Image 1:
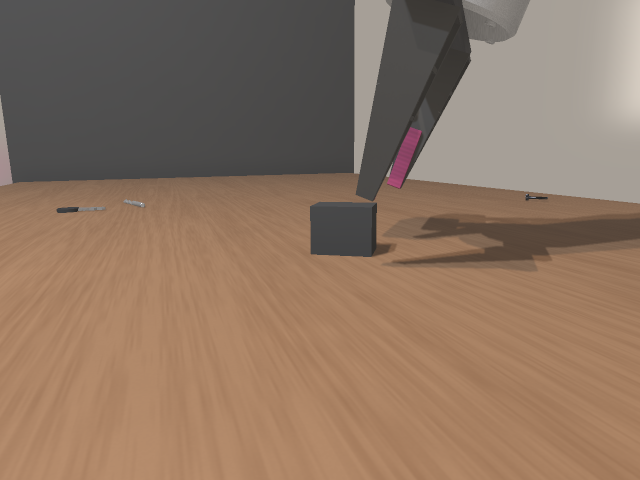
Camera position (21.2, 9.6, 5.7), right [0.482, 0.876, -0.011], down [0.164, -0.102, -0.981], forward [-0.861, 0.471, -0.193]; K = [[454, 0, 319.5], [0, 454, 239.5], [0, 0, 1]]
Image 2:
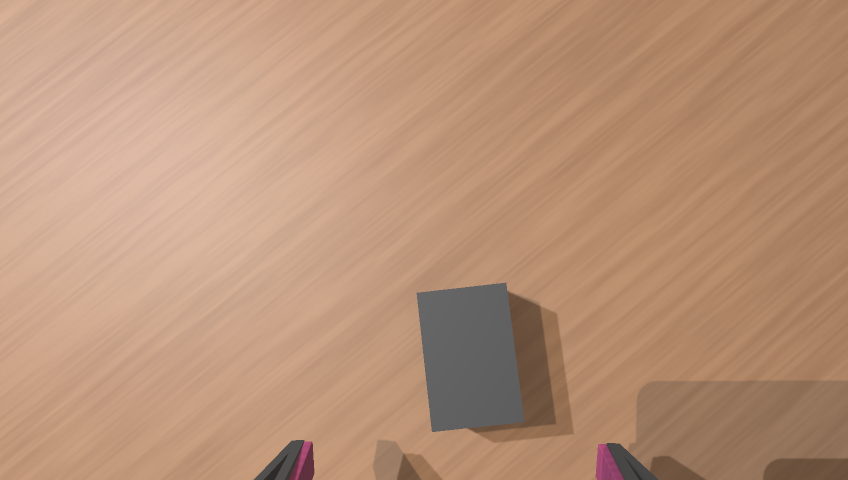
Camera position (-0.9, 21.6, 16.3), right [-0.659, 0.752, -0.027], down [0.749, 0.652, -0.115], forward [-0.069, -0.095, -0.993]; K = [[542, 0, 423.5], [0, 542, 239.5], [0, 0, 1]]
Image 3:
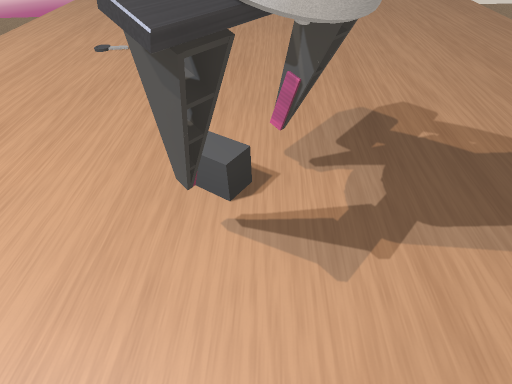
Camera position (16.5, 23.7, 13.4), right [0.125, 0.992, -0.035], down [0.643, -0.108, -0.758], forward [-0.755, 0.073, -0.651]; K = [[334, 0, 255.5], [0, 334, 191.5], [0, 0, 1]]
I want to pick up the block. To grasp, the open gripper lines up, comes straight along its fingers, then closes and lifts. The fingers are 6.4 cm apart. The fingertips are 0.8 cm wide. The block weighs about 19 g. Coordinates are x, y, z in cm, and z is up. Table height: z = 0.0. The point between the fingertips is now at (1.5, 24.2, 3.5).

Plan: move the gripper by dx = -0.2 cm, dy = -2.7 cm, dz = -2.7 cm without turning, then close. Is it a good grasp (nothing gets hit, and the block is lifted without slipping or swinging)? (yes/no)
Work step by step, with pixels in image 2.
Open fingertips: (271, 358) and (497, 359)
Their height above the table: 0.8 cm
Way in: a finger hits the block at (514, 413).
Answer: no
